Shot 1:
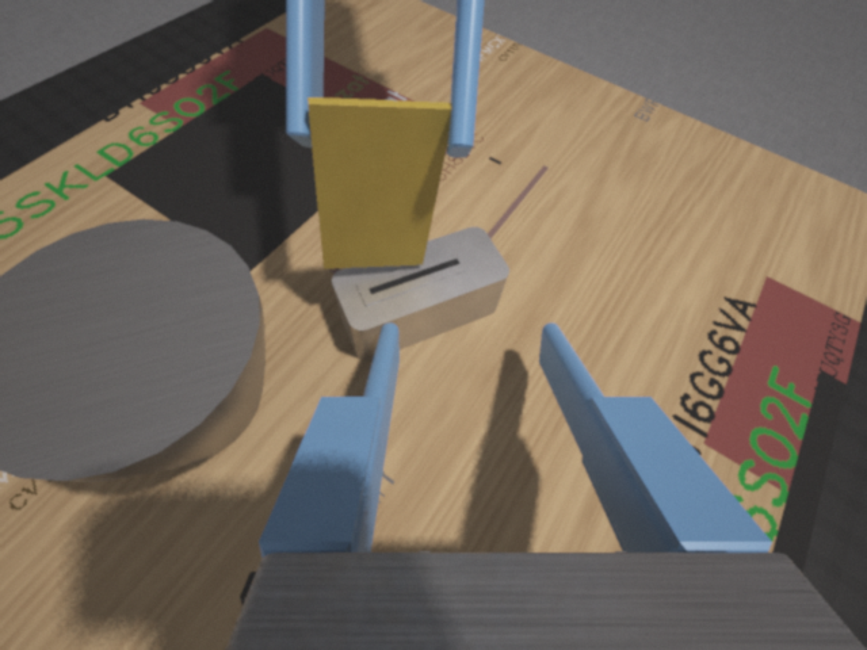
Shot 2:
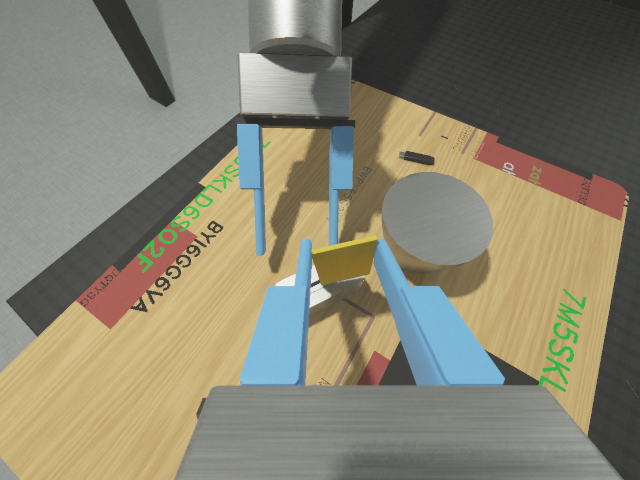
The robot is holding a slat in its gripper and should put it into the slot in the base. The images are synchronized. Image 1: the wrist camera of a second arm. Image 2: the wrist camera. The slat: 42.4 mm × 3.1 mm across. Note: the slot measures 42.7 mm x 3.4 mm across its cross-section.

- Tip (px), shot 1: [374, 264]
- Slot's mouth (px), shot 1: [415, 275]
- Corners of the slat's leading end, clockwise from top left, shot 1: [323, 263], [421, 259], [422, 265], [323, 269]
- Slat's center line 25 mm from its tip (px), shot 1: [376, 222]
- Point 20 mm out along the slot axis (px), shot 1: [416, 247]
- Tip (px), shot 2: [345, 278]
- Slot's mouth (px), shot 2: [323, 279]
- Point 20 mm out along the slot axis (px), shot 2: [324, 271]
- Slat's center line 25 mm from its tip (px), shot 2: [344, 269]
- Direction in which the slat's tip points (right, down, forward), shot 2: [0.09, 0.40, 0.91]
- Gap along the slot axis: 5.6 mm
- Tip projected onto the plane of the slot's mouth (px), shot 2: [344, 280]
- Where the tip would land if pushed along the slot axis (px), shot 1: [374, 271]

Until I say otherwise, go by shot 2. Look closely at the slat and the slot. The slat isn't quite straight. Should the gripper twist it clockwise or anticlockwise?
anticlockwise

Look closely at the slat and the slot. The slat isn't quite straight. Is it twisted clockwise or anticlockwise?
clockwise

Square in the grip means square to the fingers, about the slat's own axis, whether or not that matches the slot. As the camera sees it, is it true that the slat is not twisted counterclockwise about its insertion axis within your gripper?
No

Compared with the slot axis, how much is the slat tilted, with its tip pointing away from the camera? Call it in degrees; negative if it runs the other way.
4

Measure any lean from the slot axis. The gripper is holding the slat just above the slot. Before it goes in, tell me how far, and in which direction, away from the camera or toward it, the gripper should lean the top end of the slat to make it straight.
4 degrees, away from the camera

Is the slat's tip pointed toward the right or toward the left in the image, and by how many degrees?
Toward the right, 5°
